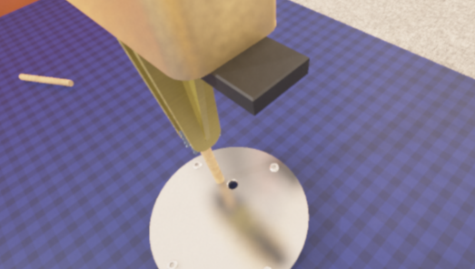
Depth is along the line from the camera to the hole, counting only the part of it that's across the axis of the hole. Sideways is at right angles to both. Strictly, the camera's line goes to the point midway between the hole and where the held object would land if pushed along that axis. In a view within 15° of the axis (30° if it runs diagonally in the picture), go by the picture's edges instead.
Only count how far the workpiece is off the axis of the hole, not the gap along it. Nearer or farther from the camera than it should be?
farther
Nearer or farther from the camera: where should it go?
nearer
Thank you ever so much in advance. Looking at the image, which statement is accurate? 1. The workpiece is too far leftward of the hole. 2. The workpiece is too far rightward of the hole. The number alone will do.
1
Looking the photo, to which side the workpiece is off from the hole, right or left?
Left
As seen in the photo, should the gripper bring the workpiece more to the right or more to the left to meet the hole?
It should bring it more to the right.
